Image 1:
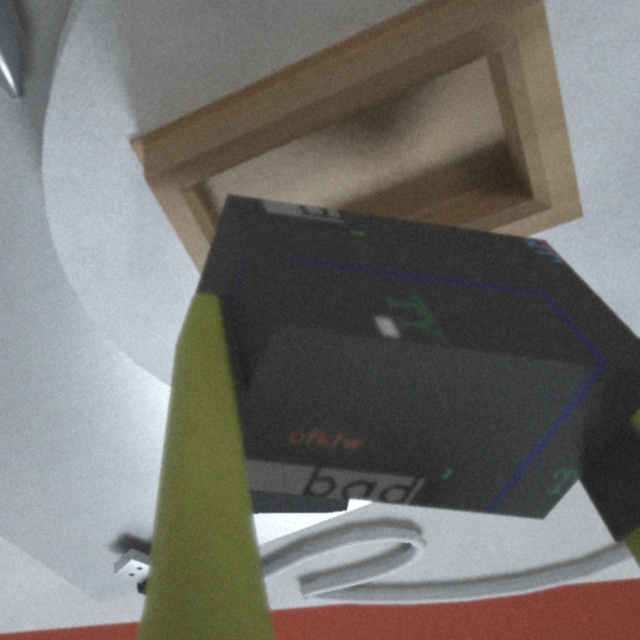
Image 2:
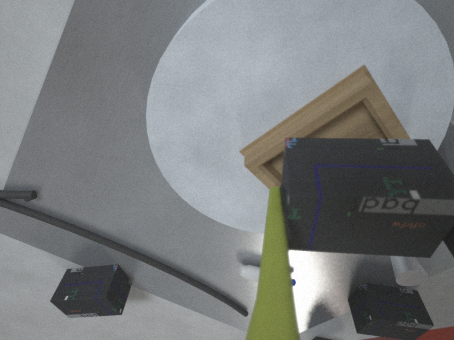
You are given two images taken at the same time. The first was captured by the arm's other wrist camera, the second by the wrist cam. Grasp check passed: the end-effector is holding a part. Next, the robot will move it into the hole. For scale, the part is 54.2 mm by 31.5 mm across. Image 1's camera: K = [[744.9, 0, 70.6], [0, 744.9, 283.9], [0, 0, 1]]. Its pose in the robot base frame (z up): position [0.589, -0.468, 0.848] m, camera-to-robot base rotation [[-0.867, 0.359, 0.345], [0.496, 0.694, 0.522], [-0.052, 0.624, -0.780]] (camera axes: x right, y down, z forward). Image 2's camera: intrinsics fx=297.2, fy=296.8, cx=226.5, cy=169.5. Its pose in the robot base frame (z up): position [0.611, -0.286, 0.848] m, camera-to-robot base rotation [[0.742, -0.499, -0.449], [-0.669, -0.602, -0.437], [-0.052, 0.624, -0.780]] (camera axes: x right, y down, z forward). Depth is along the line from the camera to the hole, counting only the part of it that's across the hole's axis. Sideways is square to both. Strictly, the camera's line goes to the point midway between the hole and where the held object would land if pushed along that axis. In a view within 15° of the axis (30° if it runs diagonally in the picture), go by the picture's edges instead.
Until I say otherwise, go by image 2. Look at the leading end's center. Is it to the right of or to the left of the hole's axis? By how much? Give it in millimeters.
Right, 6.8 mm

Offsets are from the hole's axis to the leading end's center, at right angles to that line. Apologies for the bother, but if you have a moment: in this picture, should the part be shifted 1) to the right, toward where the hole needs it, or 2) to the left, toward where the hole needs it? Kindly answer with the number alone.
2

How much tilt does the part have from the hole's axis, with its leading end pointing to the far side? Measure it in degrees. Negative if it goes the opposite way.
-1

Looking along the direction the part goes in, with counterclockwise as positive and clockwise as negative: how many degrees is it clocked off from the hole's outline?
-39°

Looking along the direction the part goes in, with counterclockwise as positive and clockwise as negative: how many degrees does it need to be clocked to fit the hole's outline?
39°

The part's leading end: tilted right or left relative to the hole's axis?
Right

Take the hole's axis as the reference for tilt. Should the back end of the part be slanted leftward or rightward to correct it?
It should be slanted rightward.

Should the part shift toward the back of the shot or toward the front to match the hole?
Toward the back

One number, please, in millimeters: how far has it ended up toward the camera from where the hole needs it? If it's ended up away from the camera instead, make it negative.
+6.5 mm
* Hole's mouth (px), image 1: (364, 197)
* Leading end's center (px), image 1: (351, 293)
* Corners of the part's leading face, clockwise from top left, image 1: (227, 192), (543, 238), (455, 376), (178, 342)
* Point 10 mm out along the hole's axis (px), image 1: (378, 228)
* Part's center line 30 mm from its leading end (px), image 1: (417, 420)
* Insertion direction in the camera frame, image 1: [0.05, -0.62, 0.78]
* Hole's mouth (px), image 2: (326, 159)
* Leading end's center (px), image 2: (346, 167)
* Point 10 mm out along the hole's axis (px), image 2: (331, 171)
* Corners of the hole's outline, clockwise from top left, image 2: (262, 167), (364, 103), (395, 150), (297, 202)
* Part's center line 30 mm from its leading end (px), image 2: (363, 223)
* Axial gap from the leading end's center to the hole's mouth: 18.3 mm
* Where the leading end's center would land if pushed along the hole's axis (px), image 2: (336, 144)
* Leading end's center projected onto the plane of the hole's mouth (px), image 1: (329, 233)

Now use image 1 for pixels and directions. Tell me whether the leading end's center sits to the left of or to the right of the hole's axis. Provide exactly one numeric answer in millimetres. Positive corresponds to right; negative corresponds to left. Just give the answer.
-8.2

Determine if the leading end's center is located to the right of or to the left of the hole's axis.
Left
